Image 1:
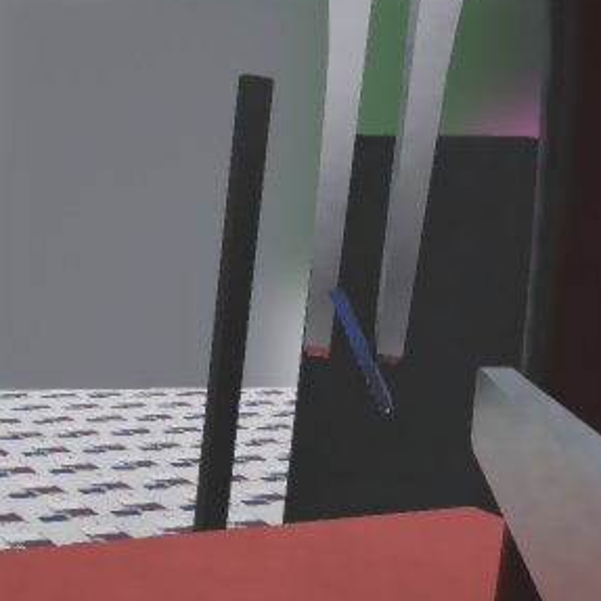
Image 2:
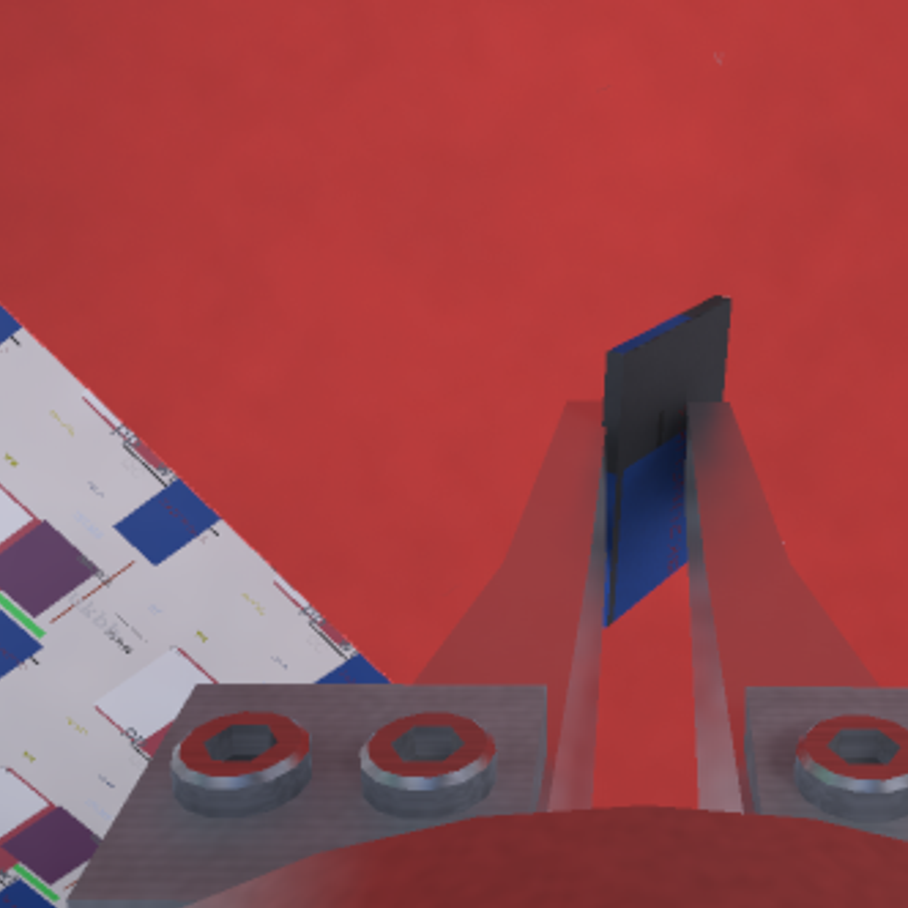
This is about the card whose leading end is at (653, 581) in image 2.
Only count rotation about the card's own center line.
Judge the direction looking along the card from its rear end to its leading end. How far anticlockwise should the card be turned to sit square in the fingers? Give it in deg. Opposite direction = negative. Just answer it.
+30

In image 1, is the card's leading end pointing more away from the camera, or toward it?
Toward

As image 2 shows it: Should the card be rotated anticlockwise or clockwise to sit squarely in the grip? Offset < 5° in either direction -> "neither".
Anticlockwise
